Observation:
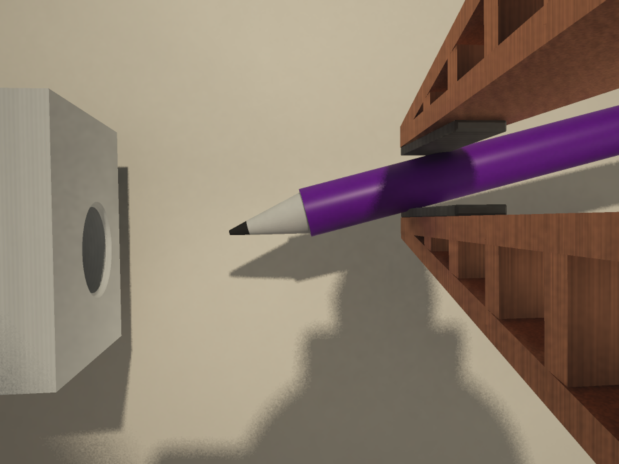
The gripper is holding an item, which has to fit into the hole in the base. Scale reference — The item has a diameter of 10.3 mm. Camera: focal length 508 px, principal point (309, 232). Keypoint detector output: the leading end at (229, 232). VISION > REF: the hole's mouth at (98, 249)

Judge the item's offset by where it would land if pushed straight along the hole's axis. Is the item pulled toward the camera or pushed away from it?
pushed
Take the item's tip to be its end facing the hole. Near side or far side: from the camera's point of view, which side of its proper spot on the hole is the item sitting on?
Far side
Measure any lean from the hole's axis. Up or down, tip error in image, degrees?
Down 14°
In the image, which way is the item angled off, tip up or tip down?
Tip down
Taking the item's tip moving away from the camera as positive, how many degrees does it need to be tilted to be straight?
-5°
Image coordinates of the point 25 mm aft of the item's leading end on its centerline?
(345, 202)
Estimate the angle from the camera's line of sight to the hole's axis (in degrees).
74
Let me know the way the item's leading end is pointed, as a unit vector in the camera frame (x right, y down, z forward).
[-0.97, 0.26, -0.03]
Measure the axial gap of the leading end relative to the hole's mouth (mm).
25
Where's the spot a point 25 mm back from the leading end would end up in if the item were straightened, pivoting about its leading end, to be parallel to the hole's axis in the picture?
(348, 231)
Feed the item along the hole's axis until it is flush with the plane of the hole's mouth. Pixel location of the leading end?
(106, 234)
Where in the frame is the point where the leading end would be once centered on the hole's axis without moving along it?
(228, 247)
